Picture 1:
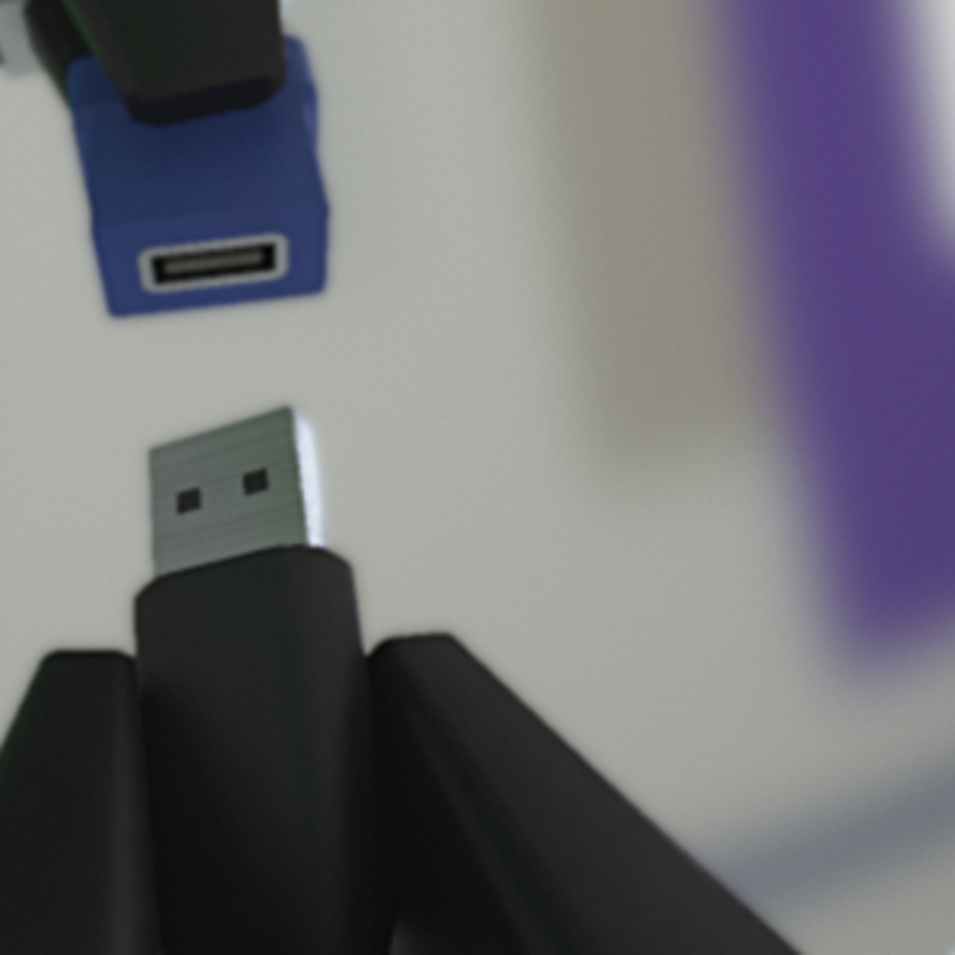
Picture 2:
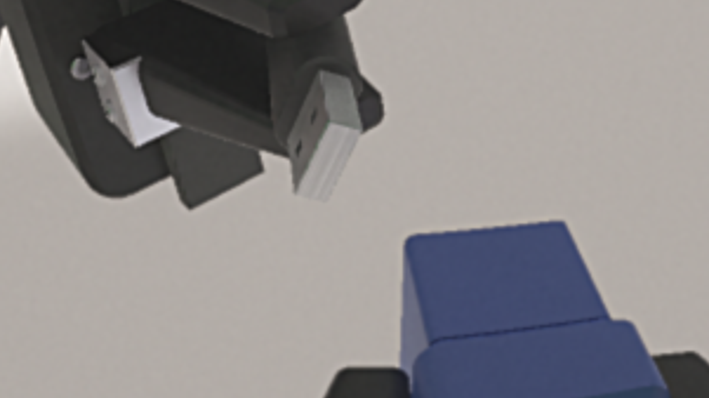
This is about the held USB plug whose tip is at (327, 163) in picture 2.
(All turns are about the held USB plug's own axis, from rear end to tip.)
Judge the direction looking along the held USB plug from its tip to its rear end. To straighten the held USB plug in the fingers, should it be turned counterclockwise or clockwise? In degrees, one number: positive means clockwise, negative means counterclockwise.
-30
